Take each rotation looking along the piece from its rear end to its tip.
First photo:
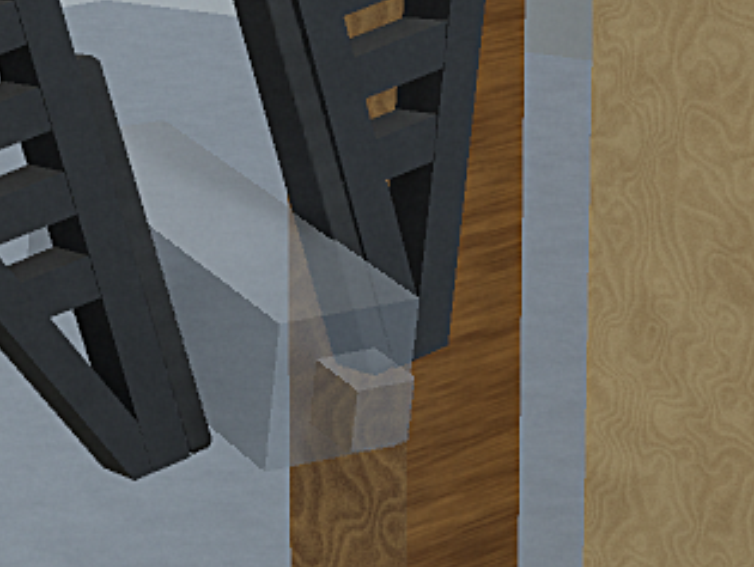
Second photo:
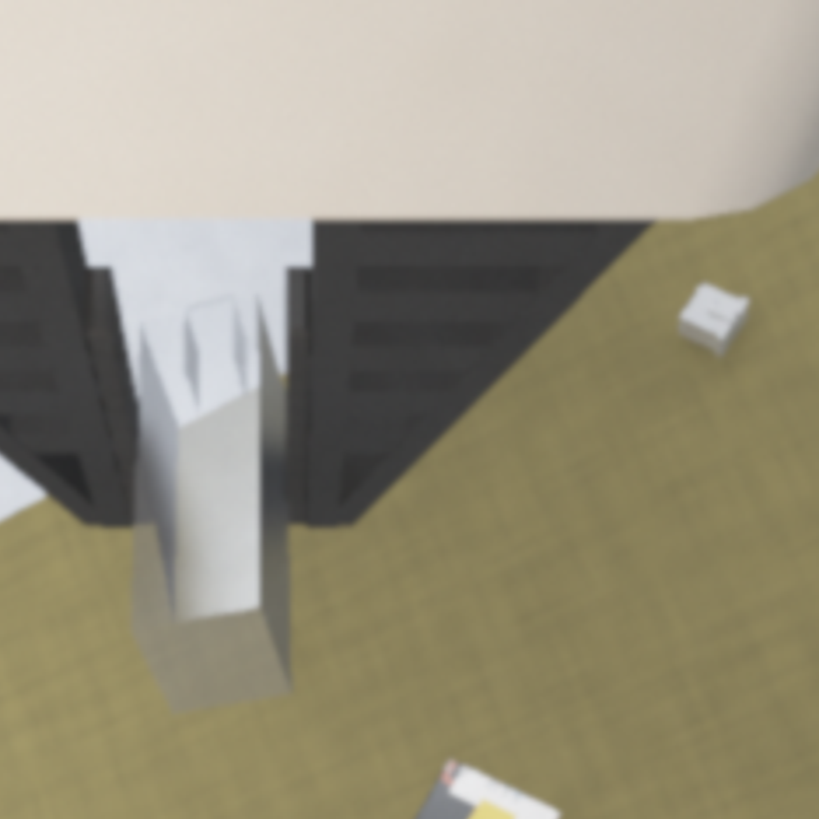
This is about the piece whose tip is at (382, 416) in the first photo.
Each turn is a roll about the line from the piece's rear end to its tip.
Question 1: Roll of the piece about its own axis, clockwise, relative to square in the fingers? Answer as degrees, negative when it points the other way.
-14

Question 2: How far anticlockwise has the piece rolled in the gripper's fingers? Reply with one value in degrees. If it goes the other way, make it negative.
14
